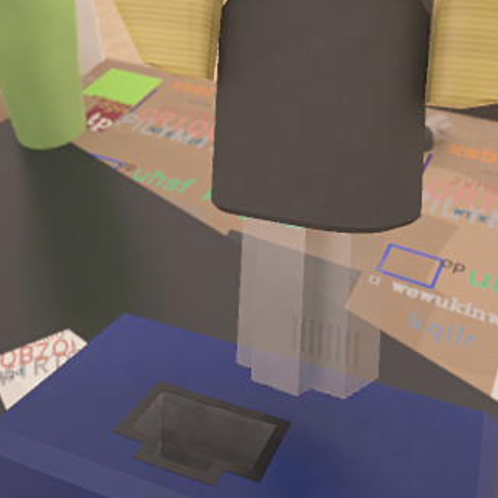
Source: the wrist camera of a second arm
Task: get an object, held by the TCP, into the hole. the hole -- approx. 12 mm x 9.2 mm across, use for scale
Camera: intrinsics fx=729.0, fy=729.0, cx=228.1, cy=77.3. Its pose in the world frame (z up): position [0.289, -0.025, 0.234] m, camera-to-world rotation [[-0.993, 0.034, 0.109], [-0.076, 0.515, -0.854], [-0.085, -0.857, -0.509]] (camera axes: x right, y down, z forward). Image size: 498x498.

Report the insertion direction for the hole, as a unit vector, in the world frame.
[0.13, 0.38, -0.91]
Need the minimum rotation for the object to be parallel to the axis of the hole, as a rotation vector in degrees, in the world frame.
[-9, -2, -2]
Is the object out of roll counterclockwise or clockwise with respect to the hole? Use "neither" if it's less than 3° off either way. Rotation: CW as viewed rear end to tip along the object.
Clockwise
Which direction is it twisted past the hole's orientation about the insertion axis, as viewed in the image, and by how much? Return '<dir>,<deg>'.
clockwise,16
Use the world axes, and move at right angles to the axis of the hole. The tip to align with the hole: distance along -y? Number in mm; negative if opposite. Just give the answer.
-2
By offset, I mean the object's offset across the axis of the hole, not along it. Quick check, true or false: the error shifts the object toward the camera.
False
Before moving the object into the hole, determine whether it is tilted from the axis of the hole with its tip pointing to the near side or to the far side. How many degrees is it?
Near side, 9°
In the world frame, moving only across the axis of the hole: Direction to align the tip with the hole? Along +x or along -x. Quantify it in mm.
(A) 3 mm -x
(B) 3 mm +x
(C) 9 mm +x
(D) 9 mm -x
C
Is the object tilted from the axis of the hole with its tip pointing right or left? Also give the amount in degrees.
Right, 2°
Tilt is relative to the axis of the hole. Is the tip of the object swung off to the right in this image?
Yes.
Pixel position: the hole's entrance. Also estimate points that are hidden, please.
(204, 427)
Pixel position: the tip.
(306, 372)
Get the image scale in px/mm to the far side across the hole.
6.7
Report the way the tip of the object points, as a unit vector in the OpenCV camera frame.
[-0.05, 1.00, -0.02]
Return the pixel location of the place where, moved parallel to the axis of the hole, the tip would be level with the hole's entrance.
(300, 425)
